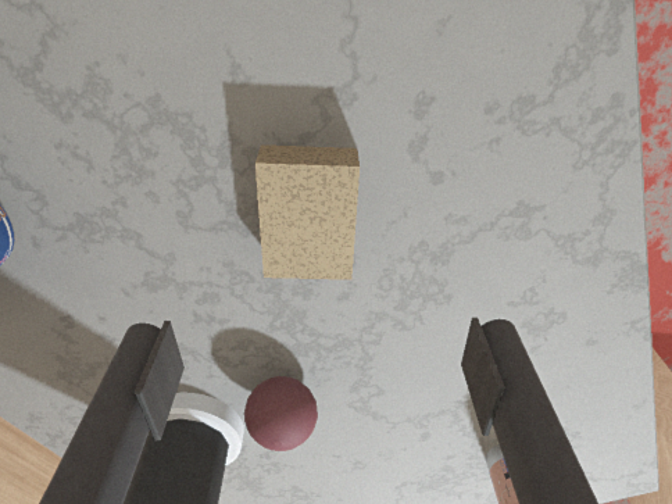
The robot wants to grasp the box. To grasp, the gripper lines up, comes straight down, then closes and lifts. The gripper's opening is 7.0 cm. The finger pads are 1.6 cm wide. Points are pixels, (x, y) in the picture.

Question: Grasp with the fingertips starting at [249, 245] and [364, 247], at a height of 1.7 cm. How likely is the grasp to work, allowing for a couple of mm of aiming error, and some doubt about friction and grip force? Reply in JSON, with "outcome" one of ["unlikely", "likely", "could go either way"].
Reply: {"outcome": "likely"}
